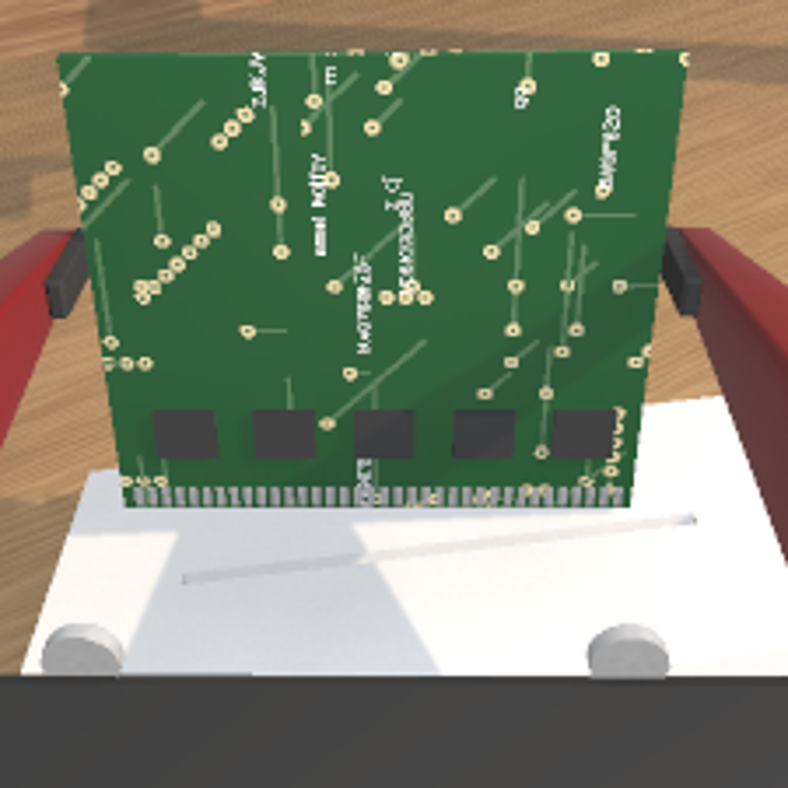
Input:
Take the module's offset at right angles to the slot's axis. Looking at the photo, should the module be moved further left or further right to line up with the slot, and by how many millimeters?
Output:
Further right, 8.0 mm
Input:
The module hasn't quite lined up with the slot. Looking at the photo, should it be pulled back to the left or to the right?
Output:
It should be pulled back to the right.
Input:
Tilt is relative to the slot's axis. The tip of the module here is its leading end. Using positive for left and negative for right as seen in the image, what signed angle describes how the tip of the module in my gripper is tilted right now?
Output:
6.0°
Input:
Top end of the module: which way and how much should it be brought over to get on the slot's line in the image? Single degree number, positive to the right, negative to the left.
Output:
-6.0°
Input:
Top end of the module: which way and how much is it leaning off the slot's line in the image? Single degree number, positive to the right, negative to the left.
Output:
6.0°
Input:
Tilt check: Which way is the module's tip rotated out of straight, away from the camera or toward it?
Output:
The tip is rotated 3.5° away from the camera.
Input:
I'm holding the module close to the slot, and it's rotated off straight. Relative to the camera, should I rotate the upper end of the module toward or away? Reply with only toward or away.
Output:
away
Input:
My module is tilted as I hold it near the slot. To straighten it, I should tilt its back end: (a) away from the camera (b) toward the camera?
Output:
a
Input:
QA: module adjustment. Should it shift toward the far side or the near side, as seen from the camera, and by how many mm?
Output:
Near side, 5.3 mm
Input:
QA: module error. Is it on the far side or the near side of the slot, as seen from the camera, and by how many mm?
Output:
Far side, 5.3 mm
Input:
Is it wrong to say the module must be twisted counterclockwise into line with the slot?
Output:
No
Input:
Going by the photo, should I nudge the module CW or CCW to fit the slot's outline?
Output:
Nudge it 3.0° CCW.
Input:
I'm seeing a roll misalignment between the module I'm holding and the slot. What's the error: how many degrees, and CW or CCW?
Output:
3.0° CW
